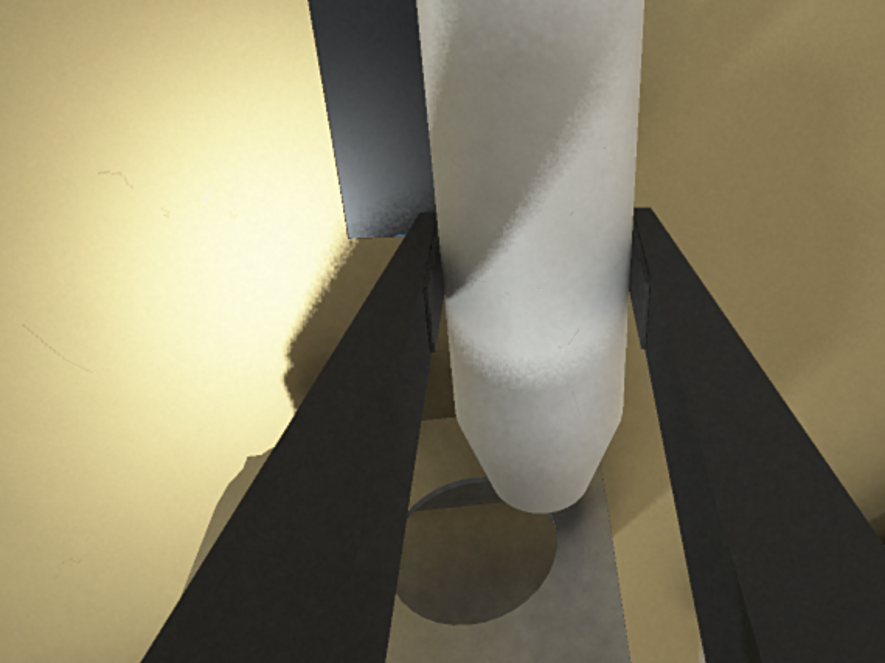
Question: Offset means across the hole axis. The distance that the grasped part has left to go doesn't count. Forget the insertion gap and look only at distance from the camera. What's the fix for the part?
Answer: Move it toward the camera.

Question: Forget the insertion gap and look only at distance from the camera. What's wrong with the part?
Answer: Too far from the camera.

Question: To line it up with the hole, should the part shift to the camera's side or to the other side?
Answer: the camera's side

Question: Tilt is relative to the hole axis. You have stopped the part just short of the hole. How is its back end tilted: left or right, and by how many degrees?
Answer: Right, 6°

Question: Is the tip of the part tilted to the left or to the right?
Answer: The tip is tilted to the left.

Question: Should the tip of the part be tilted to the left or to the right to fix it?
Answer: The tip should be tilted to the right.

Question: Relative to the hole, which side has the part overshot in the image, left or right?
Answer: Right

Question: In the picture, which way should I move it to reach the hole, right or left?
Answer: left
